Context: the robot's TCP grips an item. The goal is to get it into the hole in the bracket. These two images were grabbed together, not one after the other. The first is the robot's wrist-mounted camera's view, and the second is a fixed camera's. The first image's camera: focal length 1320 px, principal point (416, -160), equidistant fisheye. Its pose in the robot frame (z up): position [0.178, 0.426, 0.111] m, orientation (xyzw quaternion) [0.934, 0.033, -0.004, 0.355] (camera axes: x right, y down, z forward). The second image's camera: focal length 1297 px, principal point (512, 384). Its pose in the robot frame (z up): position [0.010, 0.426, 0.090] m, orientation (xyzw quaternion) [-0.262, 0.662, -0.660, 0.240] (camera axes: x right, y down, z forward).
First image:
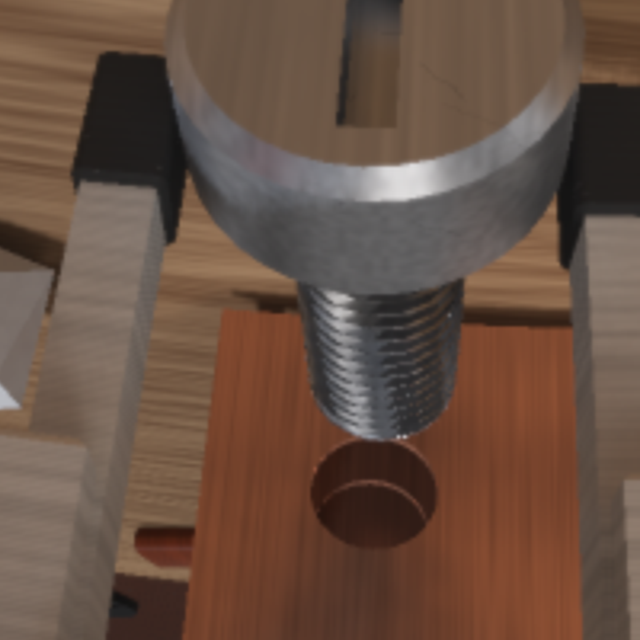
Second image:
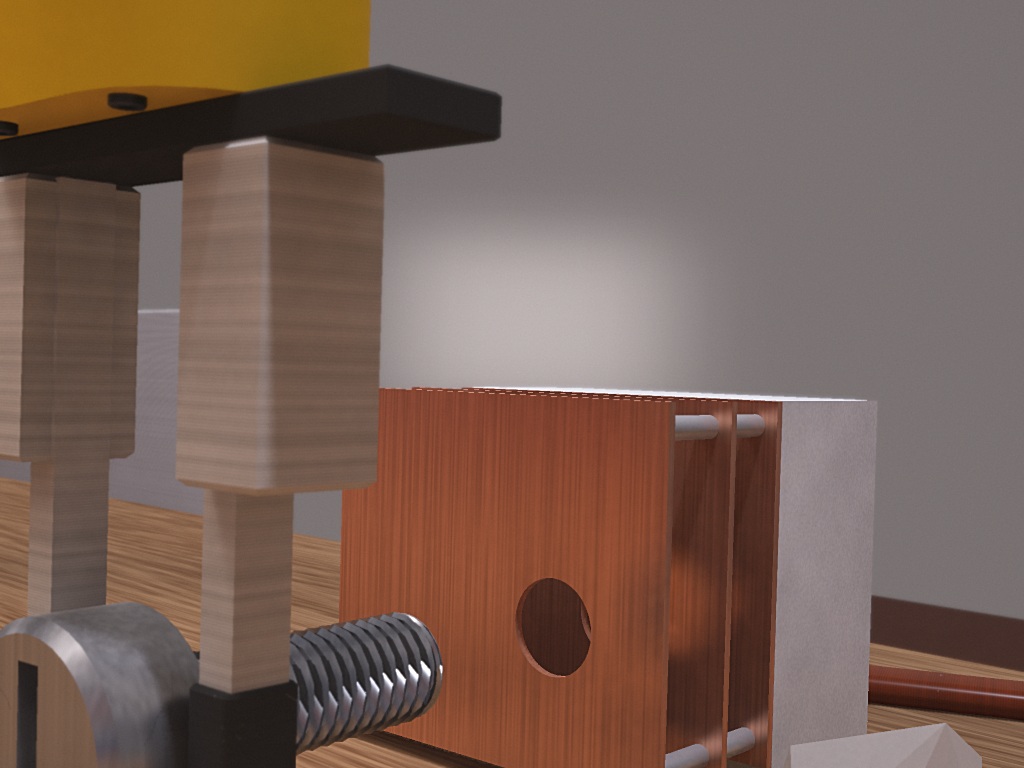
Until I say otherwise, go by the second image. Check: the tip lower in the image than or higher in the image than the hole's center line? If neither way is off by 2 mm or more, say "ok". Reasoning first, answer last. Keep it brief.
Tip at (405, 665), hole at (552, 627)
Gap along the axis ≈ 41.9 mm
Pushed straight in, it lands at (552, 633)
Its miss has a component of 6.3 px down in the image
Scale that way ≈ 4.92 px/mm
Offset = 6.3 / 4.92 = 1.3 mm
Answer: ok
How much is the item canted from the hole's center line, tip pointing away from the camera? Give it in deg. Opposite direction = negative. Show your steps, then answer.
If it were straight, the item would be seen about 47° from end-on
It's seen about 45° from end-on
Its rear end leans 47 - 45 = 2° towards the camera, so its tip points away from the camera
Answer: +2
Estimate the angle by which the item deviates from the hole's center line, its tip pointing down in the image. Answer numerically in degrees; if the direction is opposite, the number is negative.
-1
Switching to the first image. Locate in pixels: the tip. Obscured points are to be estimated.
(383, 377)
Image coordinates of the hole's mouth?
(374, 491)
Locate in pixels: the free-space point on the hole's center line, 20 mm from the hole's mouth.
(378, 446)
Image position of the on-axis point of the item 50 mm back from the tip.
(377, 172)
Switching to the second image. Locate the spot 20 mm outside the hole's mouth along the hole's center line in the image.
(486, 641)
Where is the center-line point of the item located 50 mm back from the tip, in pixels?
(180, 719)
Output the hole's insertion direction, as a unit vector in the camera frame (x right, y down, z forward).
[0.66, 0.01, 0.75]
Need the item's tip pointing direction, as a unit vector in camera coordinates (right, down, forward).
[0.63, 0.00, 0.78]
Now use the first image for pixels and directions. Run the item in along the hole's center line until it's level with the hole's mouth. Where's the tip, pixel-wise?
(373, 483)
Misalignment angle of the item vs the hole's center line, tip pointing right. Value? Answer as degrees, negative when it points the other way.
+3
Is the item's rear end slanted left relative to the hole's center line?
Yes
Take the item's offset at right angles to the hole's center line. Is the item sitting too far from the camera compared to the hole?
Yes
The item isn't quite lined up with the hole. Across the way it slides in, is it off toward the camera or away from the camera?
away
